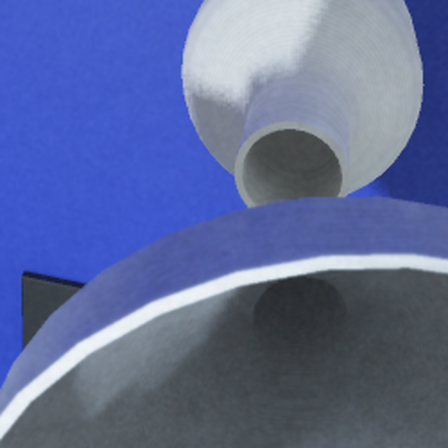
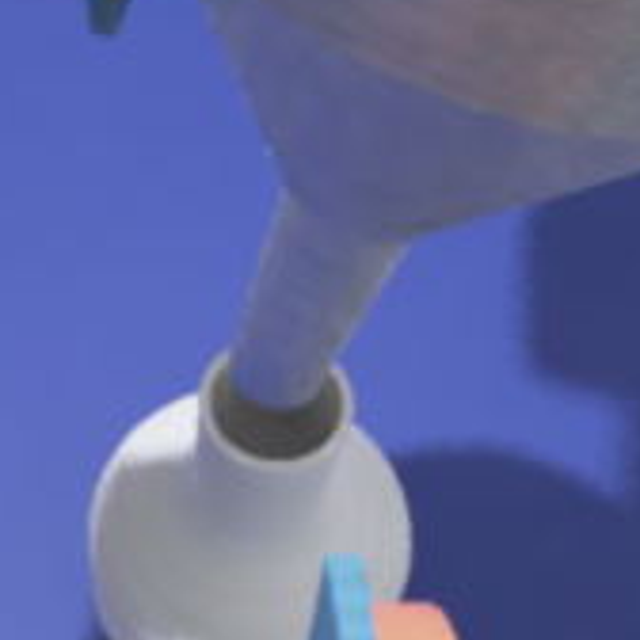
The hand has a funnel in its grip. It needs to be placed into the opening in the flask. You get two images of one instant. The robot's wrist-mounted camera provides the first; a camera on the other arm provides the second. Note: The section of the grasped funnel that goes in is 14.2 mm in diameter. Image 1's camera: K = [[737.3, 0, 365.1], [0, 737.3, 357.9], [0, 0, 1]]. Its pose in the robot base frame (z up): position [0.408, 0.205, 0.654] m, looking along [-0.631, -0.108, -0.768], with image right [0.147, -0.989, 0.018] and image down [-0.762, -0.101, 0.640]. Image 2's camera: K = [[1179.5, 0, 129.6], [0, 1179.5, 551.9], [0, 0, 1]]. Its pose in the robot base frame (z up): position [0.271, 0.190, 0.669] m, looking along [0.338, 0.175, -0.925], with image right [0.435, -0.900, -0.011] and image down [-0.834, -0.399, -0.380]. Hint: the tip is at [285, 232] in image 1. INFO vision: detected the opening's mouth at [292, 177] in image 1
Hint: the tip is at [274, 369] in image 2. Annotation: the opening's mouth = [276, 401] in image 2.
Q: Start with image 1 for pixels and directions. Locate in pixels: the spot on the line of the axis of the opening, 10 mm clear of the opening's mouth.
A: [288, 204]
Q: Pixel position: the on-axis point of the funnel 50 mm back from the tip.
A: [316, 410]
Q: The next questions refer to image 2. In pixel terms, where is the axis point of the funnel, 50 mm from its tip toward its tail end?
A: [438, 15]
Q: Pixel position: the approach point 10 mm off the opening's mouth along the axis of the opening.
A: [284, 361]
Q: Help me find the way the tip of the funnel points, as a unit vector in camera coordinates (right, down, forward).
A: [-0.16, 0.45, 0.88]
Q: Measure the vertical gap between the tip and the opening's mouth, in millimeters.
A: 13.1 mm
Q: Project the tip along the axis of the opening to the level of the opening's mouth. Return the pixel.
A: [264, 422]
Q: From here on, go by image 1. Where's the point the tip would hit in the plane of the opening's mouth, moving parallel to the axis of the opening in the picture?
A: [289, 194]
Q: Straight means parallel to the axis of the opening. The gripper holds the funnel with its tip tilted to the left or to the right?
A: The tip is tilted to the left.
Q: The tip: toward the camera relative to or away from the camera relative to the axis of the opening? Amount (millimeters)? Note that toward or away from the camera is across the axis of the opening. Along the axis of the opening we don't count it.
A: away, 3.4 mm
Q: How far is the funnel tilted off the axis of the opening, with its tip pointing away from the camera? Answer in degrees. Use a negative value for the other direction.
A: 9
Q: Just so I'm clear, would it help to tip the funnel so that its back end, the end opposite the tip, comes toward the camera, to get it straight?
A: No
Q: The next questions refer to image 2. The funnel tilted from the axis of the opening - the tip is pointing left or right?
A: left
